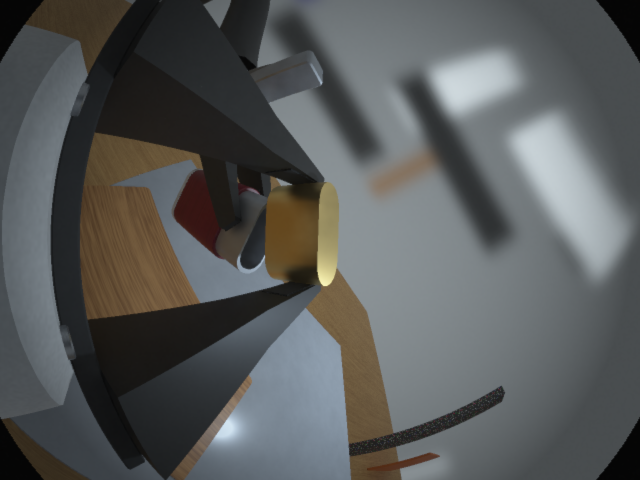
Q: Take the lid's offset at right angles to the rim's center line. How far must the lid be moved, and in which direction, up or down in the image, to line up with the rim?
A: 8.0 mm down
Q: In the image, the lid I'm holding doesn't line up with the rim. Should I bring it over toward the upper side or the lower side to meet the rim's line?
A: lower
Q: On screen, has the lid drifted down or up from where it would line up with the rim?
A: Up
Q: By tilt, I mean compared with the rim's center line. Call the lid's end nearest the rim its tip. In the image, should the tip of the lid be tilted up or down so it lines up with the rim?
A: up
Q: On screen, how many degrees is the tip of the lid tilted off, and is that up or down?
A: 21°, down
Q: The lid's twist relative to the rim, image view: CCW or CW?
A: CCW
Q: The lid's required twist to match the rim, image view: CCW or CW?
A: CW
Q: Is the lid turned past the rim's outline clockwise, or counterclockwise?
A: counterclockwise
